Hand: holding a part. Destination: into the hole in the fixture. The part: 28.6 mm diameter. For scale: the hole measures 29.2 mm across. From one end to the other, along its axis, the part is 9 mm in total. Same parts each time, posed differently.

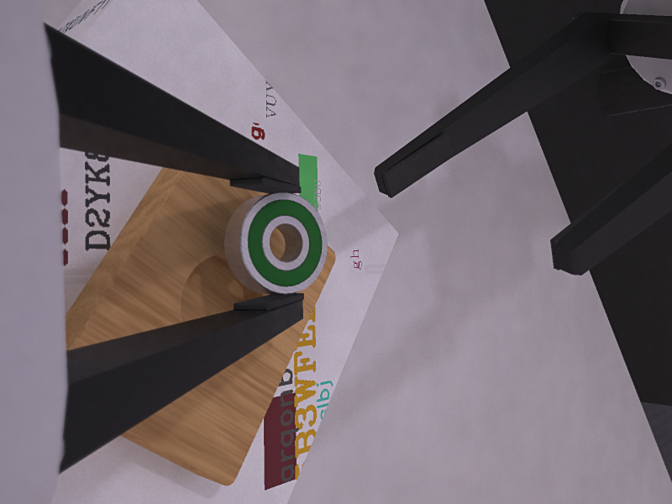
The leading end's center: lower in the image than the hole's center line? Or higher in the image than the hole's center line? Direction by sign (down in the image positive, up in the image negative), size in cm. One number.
-1.7
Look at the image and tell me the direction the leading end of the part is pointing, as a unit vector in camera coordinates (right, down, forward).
[-0.60, 0.04, 0.80]
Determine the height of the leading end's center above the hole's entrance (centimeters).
1.1

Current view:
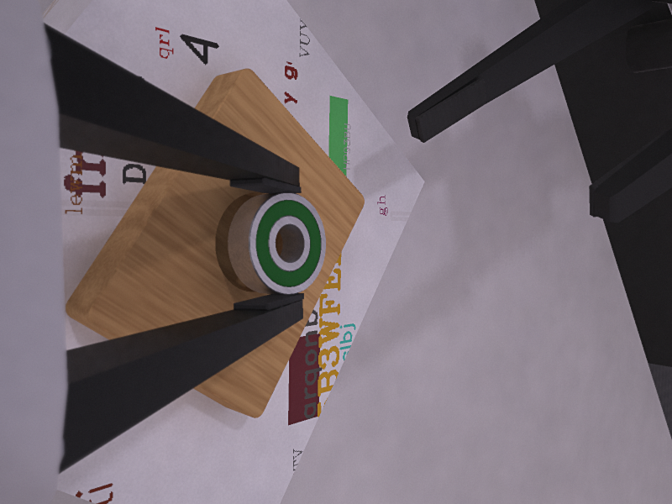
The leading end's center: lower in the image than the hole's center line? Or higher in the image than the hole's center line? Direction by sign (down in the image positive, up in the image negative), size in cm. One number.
0.0
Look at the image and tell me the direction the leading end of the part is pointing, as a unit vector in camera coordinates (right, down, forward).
[-0.72, 0.01, 0.70]
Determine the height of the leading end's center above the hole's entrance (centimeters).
0.5

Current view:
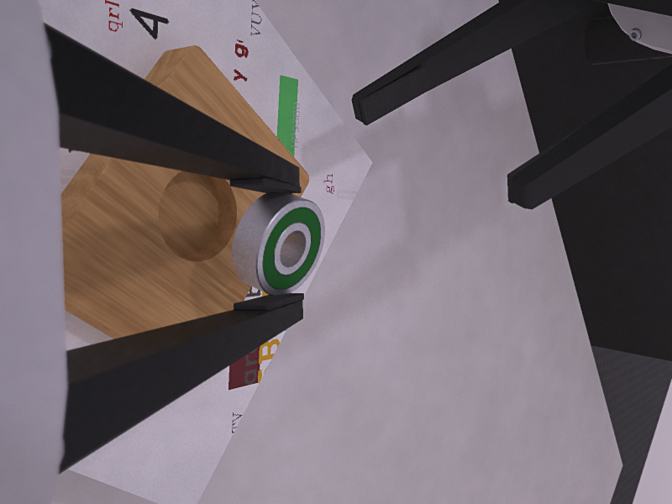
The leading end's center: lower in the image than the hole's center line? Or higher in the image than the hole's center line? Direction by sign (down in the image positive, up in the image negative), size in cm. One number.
0.5
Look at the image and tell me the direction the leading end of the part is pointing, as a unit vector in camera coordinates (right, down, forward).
[-0.78, -0.32, 0.53]
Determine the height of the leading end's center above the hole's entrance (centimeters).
2.6

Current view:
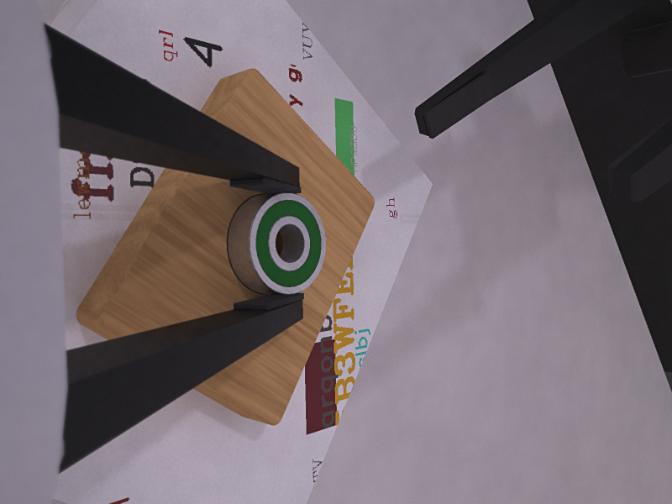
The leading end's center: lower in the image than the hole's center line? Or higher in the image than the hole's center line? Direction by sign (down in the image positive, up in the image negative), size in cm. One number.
0.0
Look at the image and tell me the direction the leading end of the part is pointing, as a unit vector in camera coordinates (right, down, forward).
[-0.72, 0.01, 0.70]
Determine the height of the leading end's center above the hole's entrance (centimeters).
0.0

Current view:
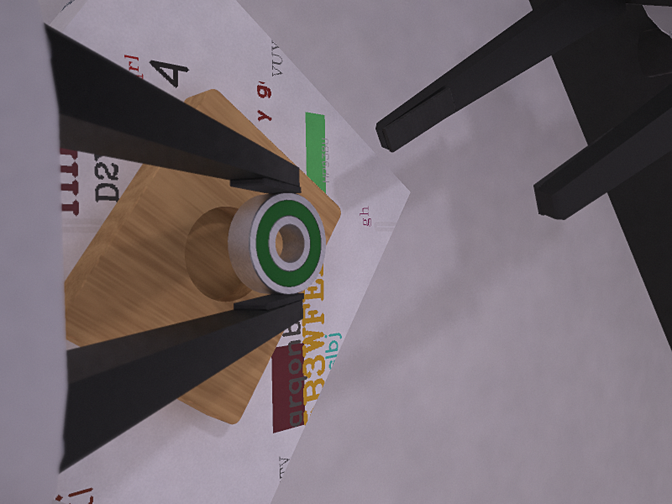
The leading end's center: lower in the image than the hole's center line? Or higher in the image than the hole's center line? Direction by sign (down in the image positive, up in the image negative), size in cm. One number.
-0.3
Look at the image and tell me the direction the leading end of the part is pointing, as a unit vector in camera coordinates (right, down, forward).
[-0.72, 0.01, 0.70]
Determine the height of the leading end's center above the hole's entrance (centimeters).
1.8

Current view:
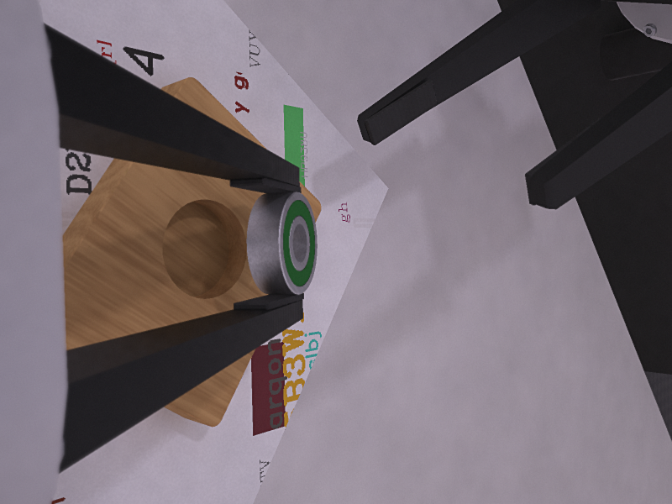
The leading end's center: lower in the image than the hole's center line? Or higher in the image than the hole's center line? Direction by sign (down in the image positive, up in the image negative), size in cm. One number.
-0.1
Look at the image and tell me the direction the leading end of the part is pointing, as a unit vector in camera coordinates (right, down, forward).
[-0.95, 0.01, 0.31]
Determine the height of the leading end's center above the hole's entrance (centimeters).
1.8

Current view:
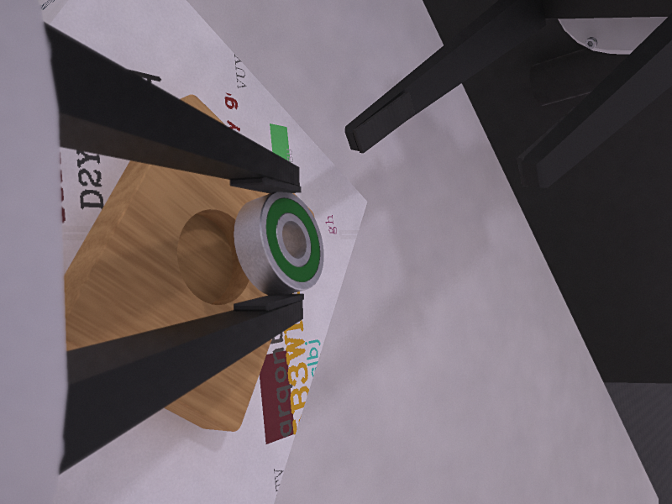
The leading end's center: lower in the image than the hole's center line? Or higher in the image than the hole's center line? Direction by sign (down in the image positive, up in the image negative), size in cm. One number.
0.0
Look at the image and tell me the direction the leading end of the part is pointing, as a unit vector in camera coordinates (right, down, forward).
[-0.82, 0.24, 0.52]
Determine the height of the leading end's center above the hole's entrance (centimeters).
2.0

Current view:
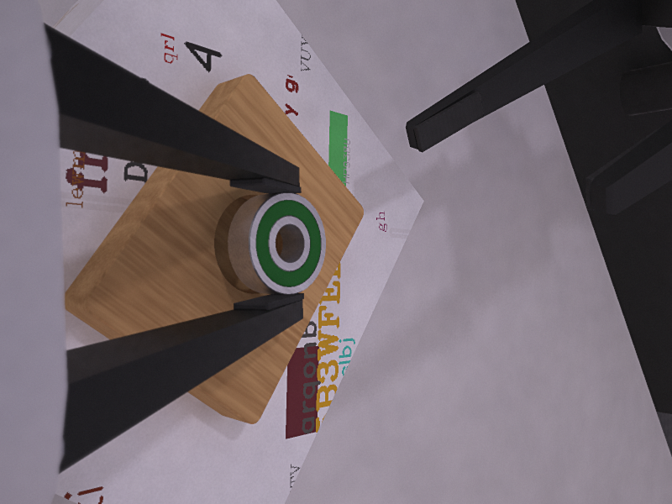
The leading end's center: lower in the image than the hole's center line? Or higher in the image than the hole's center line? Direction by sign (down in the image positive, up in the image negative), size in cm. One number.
0.0
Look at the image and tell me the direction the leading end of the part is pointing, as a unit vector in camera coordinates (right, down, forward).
[-0.72, 0.01, 0.70]
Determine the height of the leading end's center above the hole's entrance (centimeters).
0.6
